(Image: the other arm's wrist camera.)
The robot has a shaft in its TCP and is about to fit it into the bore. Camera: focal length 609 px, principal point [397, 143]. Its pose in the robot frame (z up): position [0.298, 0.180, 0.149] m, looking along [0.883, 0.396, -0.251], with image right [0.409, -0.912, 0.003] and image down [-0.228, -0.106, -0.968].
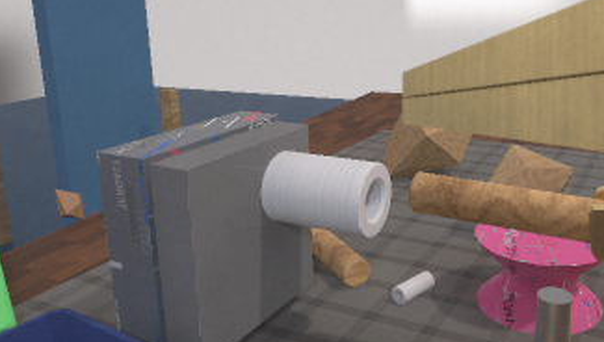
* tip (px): [414, 191]
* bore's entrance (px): [375, 200]
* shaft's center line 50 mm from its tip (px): [547, 213]
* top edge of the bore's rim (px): [379, 180]
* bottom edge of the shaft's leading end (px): [411, 209]
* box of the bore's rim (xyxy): [366, 180, 384, 220]
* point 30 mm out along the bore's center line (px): [446, 211]
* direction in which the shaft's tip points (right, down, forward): [-0.93, -0.13, 0.34]
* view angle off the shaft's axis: 73°
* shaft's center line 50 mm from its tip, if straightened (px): [546, 211]
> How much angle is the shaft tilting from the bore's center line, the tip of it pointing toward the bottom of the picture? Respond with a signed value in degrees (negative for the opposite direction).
-1
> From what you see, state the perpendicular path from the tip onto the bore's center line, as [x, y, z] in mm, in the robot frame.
[1.7, 0.0, -6.9]
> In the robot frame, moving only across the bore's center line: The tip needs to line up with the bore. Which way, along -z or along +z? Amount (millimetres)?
-z, 6.9 mm
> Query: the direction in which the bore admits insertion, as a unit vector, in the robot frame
[0.00, 1.00, 0.00]
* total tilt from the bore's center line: 4°
